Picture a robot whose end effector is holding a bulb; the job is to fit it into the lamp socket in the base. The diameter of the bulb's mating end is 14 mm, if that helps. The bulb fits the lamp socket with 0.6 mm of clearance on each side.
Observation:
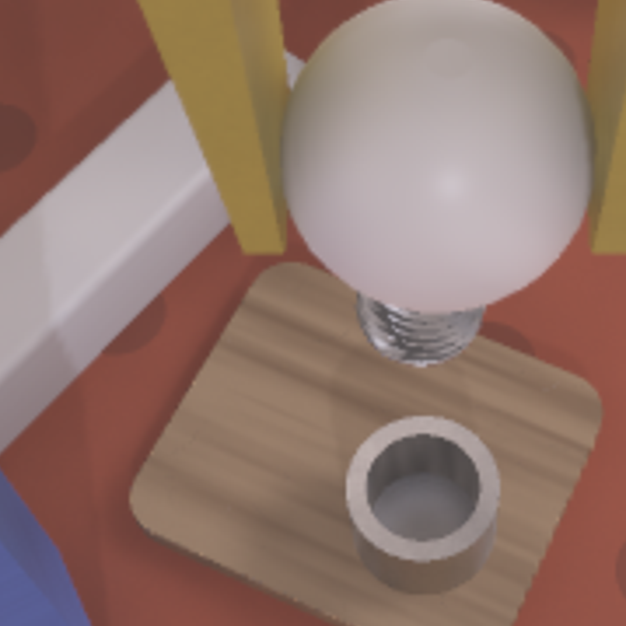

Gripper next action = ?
Tilt the bulb's top 4 degrees left, pivoting on its leading end. Shift the bulb 4.8 mm towards the camera. Then guide it straight in.
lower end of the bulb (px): (419,311)
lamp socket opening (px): (423,486)
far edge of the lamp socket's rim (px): (421,434)
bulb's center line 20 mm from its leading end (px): (430,217)
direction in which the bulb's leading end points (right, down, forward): [-0.07, 0.45, 0.89]
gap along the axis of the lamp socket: 39.9 mm
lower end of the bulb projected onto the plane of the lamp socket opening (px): (423,452)
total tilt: 4 degrees
